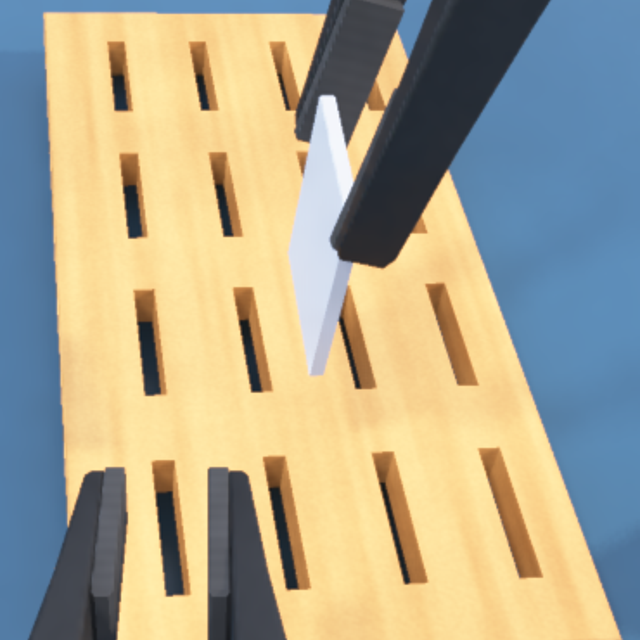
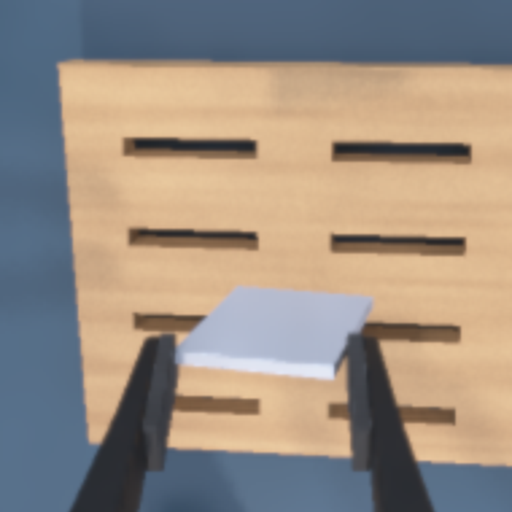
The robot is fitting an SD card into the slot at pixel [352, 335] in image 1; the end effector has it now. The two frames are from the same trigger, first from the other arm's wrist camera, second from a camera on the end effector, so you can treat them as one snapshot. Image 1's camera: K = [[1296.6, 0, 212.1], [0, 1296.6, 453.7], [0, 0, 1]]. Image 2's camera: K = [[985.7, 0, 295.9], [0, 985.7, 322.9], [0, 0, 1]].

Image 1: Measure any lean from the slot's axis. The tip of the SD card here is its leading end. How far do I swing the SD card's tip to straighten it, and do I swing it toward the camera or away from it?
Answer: 7°, toward the camera
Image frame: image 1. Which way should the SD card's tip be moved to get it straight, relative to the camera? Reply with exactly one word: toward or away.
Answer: toward
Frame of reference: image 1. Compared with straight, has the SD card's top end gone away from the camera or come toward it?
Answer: Toward
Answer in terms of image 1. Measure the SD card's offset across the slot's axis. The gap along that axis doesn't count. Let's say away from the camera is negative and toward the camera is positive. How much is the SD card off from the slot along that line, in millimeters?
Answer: +18.8 mm
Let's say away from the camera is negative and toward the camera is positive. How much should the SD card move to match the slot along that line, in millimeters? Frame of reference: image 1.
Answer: -18.8 mm
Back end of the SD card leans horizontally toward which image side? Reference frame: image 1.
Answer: Right
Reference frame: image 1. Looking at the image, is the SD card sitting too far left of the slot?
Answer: Yes
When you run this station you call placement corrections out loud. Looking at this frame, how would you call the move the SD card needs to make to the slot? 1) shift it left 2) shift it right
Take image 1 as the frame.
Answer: 2
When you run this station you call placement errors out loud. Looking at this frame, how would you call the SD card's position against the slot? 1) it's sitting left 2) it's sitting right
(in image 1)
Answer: 1
